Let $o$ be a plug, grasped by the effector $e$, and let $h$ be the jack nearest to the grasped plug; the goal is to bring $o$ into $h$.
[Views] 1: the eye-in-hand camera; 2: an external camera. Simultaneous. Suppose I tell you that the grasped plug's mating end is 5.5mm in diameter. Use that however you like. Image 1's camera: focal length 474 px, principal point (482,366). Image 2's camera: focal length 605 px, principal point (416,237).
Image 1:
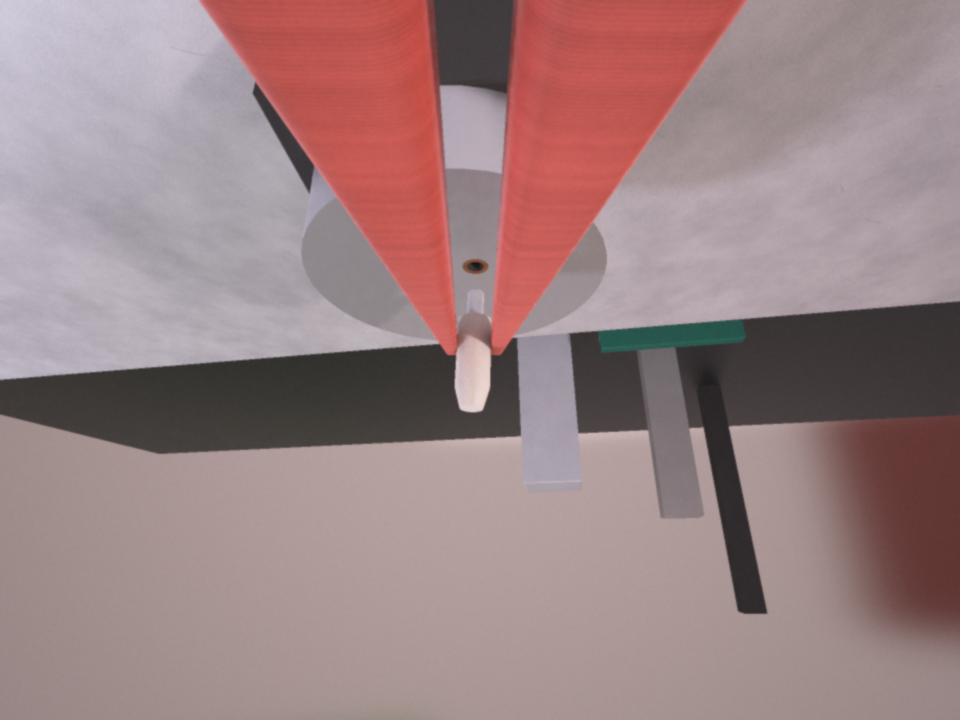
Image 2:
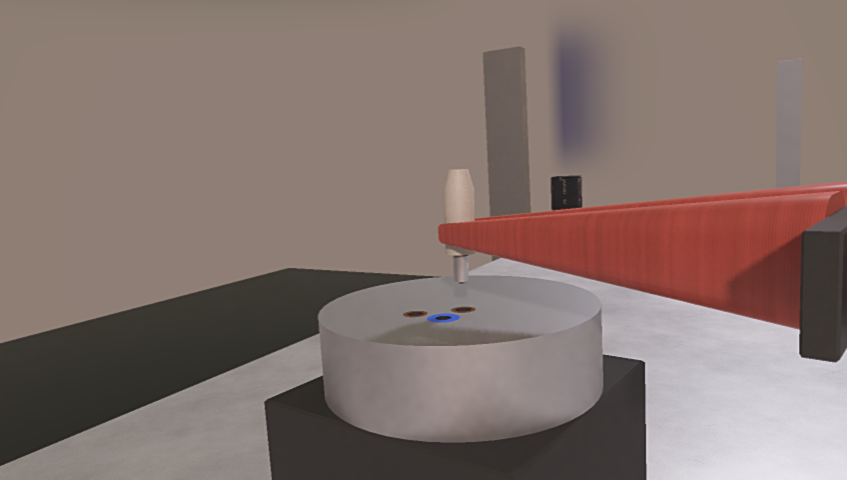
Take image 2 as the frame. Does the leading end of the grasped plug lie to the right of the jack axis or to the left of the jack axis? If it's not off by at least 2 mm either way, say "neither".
neither

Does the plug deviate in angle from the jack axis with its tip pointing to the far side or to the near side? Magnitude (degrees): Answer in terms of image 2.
2° to the near side

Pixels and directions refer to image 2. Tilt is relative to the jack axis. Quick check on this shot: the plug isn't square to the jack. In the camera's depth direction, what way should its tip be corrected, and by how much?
Away from the camera, 2°

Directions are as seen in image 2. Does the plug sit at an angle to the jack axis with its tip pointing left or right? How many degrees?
1° left
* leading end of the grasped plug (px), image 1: (476,292)
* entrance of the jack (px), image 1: (475,266)
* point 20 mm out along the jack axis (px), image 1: (475,317)
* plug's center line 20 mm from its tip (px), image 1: (474,344)
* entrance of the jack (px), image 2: (463,309)
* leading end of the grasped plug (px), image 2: (461,282)
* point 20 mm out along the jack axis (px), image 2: (460,256)
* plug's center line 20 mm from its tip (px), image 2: (459,229)
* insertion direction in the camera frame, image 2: [0.06, 0.99, 0.13]
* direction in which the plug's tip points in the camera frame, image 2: [0.03, 0.99, 0.10]
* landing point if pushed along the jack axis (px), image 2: (462,309)
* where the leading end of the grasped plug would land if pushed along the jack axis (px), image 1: (476,266)
